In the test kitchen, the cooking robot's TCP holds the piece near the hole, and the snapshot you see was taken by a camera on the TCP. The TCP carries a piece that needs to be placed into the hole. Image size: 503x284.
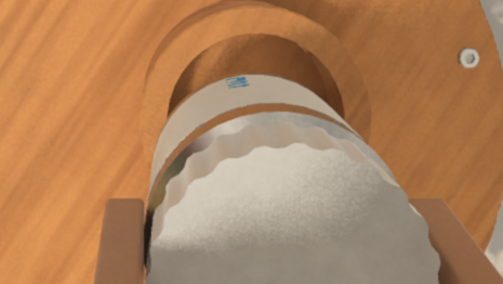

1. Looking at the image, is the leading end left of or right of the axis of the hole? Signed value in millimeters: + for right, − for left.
-3
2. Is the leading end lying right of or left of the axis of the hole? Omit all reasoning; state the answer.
Left
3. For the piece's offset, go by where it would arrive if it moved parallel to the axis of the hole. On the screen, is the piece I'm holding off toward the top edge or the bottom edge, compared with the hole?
bottom
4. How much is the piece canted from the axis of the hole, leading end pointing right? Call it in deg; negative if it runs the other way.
1
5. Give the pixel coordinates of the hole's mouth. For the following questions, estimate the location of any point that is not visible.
(255, 122)
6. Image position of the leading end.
(251, 167)
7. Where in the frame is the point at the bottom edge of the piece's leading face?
(250, 253)
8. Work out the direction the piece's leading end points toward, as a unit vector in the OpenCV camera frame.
[0.03, -0.04, 1.00]
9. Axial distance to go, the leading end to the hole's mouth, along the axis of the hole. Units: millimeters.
Can't tell exactly from nearly end-on: roughly 10 to 28 mm. A side view would help.
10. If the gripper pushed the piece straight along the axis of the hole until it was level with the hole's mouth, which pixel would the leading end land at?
(239, 140)
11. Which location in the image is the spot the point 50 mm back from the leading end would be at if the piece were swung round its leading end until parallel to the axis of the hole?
(300, 278)
